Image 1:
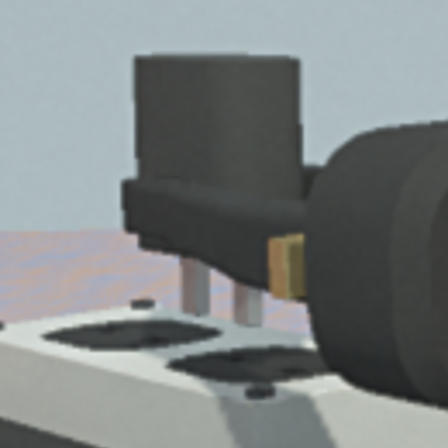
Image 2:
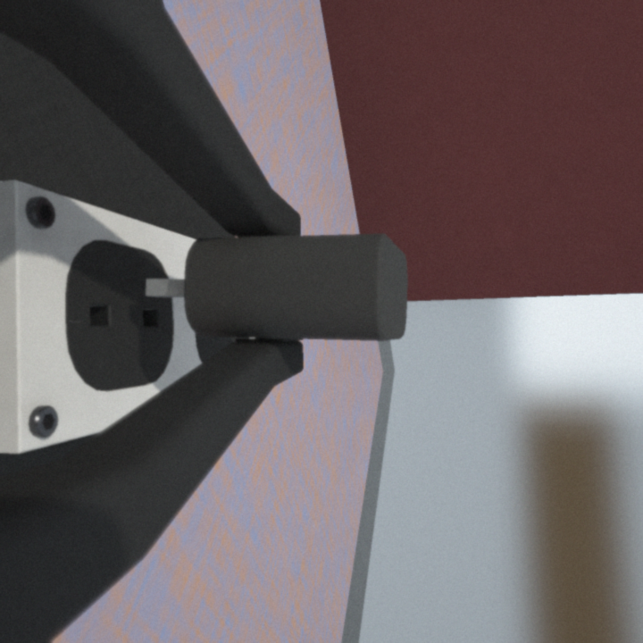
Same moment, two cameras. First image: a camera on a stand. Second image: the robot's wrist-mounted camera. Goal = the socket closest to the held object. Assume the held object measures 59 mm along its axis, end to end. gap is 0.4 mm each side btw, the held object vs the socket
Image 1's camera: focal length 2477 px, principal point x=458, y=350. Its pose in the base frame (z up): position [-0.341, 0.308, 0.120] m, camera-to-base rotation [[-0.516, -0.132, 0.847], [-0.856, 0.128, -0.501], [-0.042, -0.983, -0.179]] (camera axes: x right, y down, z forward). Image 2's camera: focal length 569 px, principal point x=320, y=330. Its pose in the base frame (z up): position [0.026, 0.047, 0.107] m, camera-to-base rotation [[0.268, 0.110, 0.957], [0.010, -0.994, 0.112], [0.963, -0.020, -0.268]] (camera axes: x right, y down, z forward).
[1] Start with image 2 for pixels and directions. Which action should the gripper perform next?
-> Swing the held object's tail end 2° toward the top of the picture, pivoting on its tip. Move the held object 6 mm toward the bottom of the picture and 6 mm to the near side. Then guide it straight in.
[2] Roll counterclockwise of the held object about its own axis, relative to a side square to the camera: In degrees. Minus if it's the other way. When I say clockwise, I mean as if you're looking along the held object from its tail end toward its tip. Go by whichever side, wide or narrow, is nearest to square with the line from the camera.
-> -4
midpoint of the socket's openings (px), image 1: x=263, y=364
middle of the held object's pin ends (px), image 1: x=221, y=319
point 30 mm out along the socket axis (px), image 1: x=255, y=231
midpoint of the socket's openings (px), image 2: x=127, y=316
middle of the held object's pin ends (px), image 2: x=174, y=291
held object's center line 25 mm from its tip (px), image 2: x=262, y=291
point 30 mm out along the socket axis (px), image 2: x=234, y=313
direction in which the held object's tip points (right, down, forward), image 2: [-0.96, -0.02, 0.27]
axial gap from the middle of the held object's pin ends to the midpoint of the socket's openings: 10 mm
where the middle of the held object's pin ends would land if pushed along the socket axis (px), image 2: x=140, y=292
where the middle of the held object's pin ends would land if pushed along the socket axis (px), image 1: x=224, y=365
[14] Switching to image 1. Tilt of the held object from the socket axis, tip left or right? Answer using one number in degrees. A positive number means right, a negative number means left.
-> -2
